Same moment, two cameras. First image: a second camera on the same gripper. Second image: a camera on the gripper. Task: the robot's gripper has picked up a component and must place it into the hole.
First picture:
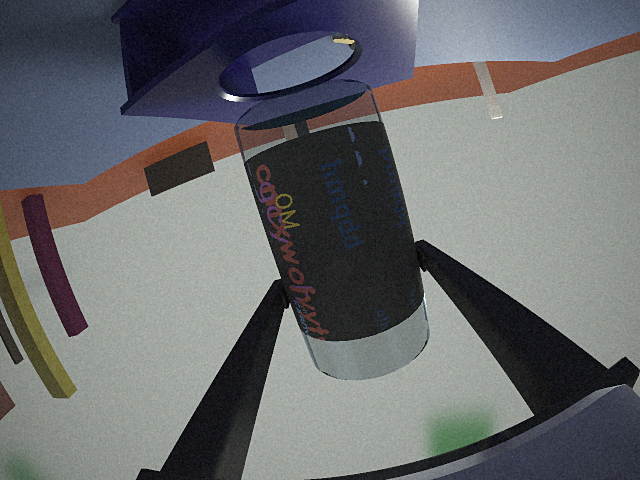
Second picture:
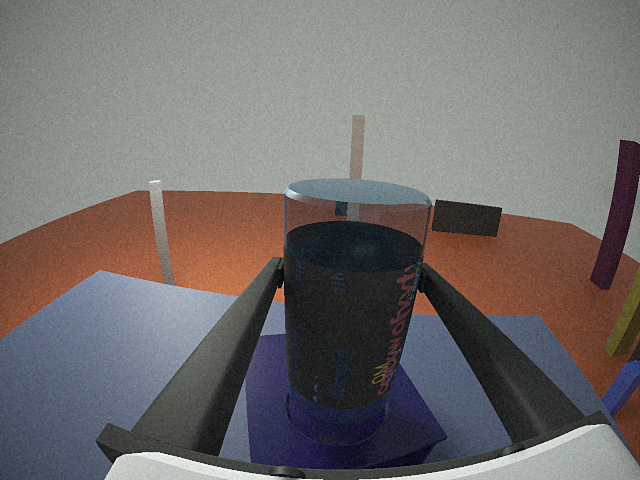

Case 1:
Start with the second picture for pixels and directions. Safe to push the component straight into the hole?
Yes. It's lined up and straight, so slide it straight in.
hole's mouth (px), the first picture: x=290, y=71
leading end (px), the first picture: x=302, y=107
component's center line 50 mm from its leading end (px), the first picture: x=334, y=214
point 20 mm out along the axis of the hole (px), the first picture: x=302, y=110
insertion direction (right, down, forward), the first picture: [-0.29, -0.94, -0.20]
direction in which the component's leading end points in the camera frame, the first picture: [-0.29, -0.94, -0.20]
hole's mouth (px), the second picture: x=337, y=403
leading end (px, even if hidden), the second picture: x=339, y=385
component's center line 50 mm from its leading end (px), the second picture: x=346, y=322
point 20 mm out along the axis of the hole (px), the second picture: x=340, y=384
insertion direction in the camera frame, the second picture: [-0.04, 0.94, 0.35]
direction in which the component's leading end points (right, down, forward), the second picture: [-0.04, 0.94, 0.34]
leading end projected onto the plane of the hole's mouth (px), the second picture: x=336, y=403
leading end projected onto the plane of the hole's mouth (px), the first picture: x=291, y=71
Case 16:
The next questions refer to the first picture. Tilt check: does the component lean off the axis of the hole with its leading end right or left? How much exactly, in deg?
0°
